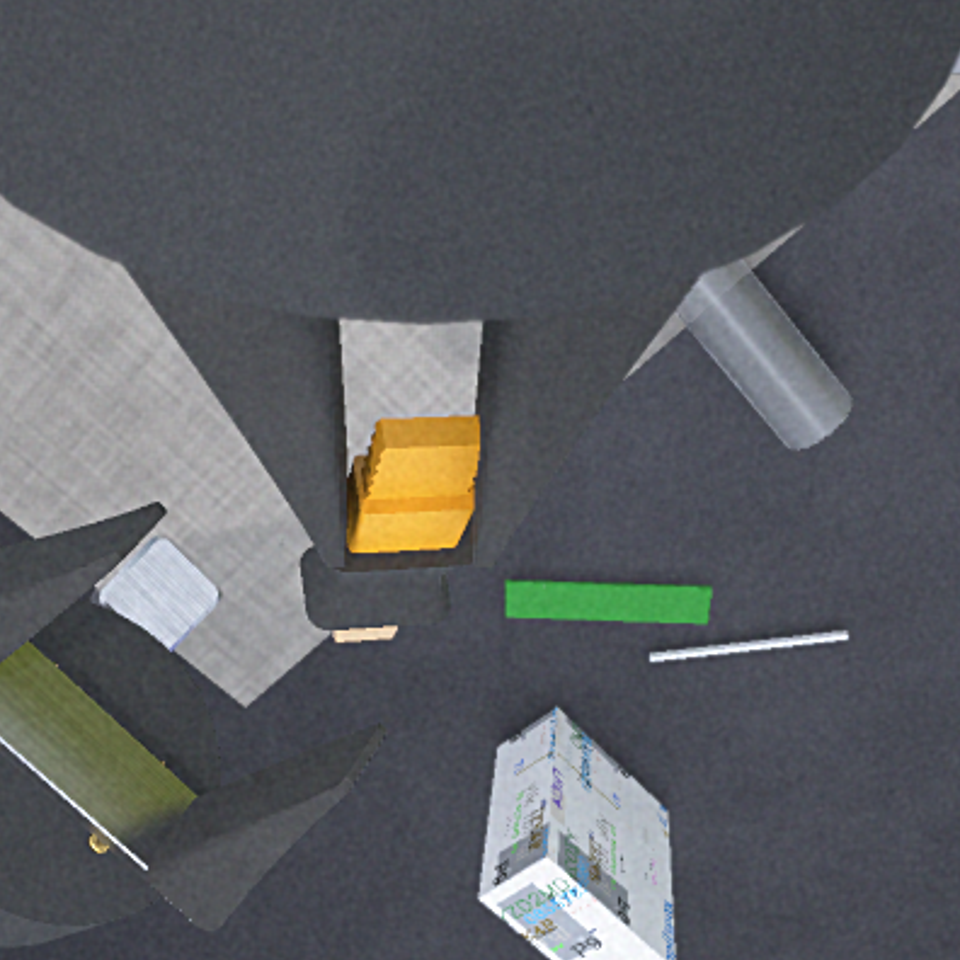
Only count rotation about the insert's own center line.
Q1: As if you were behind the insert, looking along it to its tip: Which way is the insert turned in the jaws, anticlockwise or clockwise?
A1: Anticlockwise
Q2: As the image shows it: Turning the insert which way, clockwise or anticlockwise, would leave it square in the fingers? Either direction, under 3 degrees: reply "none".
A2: Clockwise
